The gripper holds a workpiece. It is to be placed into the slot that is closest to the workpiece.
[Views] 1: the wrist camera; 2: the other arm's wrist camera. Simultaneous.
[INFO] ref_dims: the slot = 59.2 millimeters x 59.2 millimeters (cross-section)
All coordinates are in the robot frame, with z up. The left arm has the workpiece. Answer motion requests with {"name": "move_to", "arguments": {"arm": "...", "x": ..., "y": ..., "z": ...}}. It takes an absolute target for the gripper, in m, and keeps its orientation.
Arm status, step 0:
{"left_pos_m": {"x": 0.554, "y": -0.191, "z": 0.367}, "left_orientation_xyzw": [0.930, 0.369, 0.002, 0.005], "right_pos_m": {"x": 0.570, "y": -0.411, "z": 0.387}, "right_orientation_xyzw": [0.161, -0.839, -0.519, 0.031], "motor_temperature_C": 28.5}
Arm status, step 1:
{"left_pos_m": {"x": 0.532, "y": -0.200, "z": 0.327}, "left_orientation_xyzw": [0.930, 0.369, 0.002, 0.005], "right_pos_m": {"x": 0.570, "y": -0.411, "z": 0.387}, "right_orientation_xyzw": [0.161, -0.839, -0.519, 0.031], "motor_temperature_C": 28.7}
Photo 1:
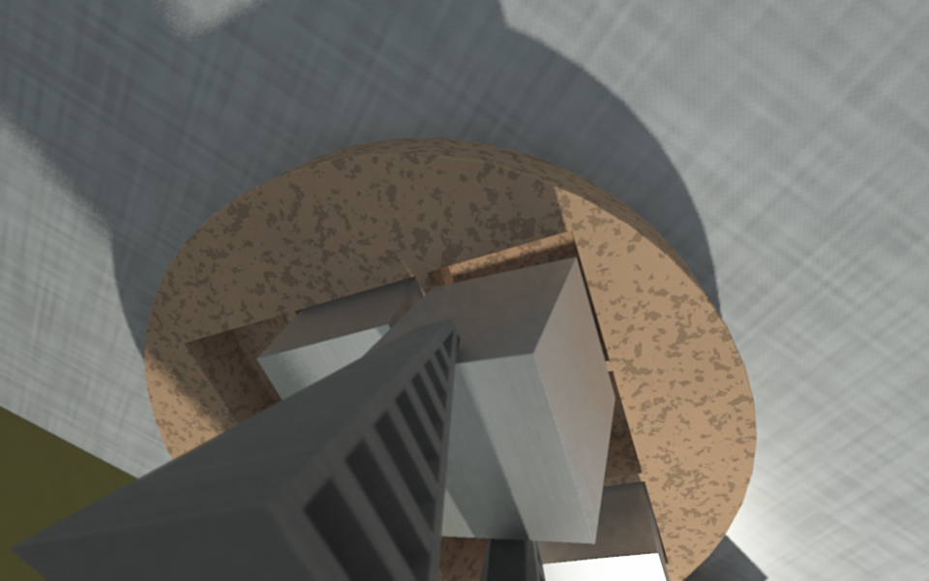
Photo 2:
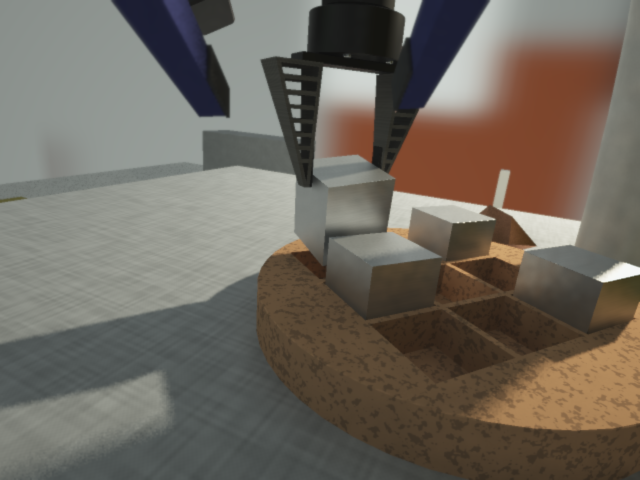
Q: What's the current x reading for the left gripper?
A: 0.532

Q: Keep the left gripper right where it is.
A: {"name": "move_to", "arguments": {"arm": "left", "x": 0.532, "y": -0.200, "z": 0.327}}
